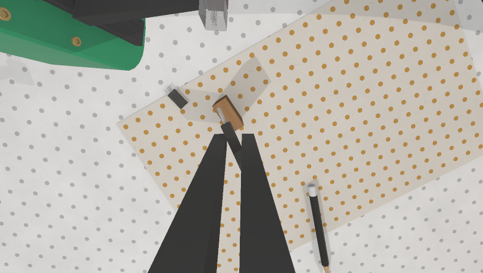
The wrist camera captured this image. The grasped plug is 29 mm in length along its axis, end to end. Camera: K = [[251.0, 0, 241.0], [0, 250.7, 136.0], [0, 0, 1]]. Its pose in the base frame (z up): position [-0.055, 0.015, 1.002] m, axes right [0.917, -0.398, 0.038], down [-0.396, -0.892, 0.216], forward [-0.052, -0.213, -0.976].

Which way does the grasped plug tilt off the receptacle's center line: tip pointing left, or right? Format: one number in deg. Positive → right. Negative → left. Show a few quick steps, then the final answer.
Tip at (218, 108)
20 mm back along its center line: (238, 152)
If it were straight, that would be at (215, 156)
The difference has a component of 22.7 px right
At about 2.41 px/mm, that's 22.7 / 2.41 = 9.4 mm
Its rear end leans asin(9.4 / 20) = 28° that way, so its tip points left
Answer: -28
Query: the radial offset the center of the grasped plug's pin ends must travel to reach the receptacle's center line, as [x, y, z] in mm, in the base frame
[-3.5, 1.9, 0.6]
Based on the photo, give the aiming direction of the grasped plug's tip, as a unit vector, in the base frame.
[-0.01, 0.99, -0.13]
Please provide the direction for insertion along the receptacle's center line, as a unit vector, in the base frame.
[0.46, 0.88, -0.14]
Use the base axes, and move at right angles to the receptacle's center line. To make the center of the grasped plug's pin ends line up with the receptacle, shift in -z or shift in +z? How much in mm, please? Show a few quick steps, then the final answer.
Move right ≈ -4.0 mm, along [0.88, -0.47, -0.06]
Move away from the camera ≈ -0.4 mm, along [-0.12, -0.09, -0.99]
z: -4.0 × -0.06 + -0.4 × -0.99 = 0.6 mm
Answer: +z, 0.6 mm
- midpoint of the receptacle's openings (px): (213, 23)
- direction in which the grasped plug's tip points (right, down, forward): [-0.41, -0.91, -0.08]
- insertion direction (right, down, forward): [0.07, -0.99, -0.07]
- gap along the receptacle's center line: 33.0 mm
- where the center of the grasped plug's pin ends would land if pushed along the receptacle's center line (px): (223, 25)
